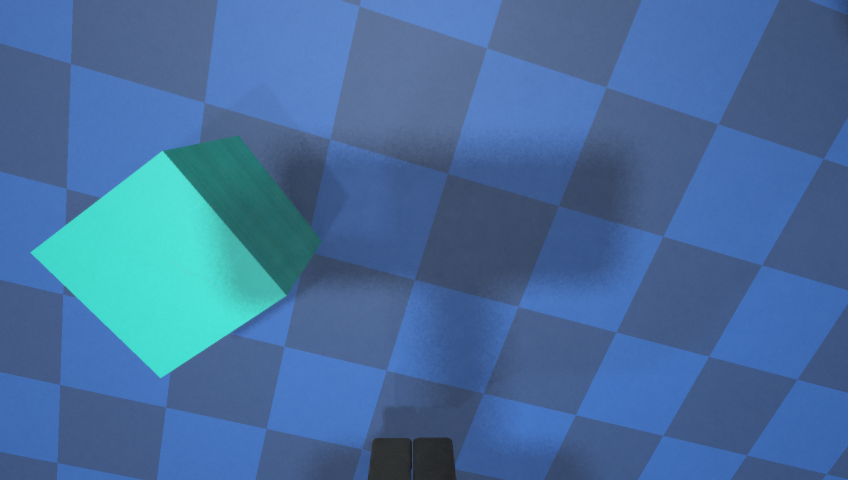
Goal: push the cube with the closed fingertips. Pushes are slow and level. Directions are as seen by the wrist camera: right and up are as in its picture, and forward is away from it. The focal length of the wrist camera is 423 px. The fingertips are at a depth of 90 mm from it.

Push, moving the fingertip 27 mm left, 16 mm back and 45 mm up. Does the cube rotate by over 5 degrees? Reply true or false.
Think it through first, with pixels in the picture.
The push goes from [412, 457] to [255, 244].
In the picture, it goes mostly up.
The center of mass is at [203, 245]. Projected to the push's height, it's at [196, 250].
The push's line passes right of the center of mass.
Pushing up, right of the center of mass, turns it counterclockwise.
Answer: true
